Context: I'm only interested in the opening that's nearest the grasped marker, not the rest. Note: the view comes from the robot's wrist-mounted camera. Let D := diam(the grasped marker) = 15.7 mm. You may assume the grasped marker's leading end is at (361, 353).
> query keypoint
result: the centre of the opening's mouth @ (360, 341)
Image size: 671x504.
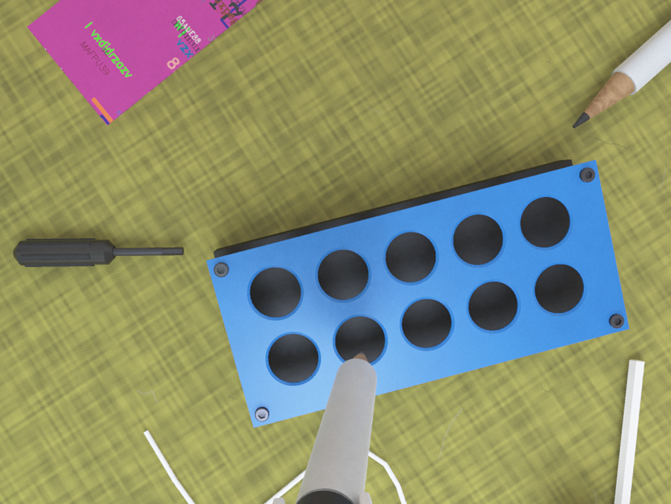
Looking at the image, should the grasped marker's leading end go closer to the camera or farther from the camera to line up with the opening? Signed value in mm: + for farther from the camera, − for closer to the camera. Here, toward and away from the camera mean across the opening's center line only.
-1.4
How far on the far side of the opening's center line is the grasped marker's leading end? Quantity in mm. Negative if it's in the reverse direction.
1.4
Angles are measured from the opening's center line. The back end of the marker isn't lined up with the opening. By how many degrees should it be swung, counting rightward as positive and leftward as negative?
+8°
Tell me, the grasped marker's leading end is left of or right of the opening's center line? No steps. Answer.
Left
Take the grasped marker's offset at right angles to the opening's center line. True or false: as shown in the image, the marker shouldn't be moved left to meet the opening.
True
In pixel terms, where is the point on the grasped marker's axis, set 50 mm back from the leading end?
(353, 392)
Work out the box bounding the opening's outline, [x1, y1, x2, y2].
[335, 316, 385, 365]
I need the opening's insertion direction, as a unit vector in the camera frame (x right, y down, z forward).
[-0.05, -0.12, 0.99]
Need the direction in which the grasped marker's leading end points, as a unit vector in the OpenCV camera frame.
[0.10, -0.13, 0.99]
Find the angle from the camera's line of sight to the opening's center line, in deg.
16°
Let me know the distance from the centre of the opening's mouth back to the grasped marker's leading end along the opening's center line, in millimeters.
13.5 mm
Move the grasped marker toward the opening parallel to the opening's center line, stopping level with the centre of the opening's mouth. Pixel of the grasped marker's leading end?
(359, 344)
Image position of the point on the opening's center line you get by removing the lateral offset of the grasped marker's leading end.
(362, 349)
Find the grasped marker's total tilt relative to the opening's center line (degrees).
8°
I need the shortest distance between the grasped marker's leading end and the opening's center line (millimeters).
1.7 mm
